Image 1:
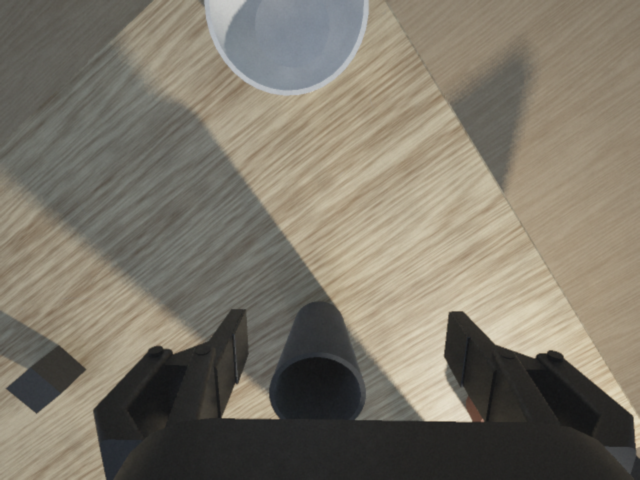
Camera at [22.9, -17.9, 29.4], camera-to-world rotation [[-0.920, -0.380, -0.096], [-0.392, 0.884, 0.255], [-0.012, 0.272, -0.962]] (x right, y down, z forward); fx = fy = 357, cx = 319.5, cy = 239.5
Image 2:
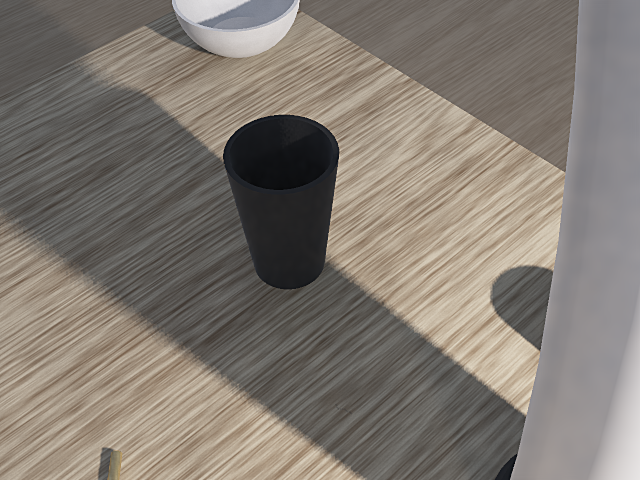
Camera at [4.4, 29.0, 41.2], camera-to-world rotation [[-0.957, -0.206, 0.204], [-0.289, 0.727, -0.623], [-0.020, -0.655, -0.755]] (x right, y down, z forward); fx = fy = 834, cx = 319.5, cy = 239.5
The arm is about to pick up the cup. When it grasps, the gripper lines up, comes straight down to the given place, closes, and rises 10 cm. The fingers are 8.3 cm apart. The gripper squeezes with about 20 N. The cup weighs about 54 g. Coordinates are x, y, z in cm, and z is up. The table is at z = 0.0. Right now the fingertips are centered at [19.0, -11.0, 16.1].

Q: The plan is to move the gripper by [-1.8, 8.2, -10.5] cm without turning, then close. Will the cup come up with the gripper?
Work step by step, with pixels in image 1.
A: Open fingertips: [261, 357] and [369, 358]
Their height above the table: 5.6 cm
Way in: clear.
The fingers overlap it by 3.9 cm from their tips.
Width at the pads: 6.1 cm
Once gripped, the pads press on it head-on.
Weight: about 54 g
Center of mass: [318, 352], 0.3 cm horizontally from the middle of where it's gripped
The pads can hold that.
Answer: Yes
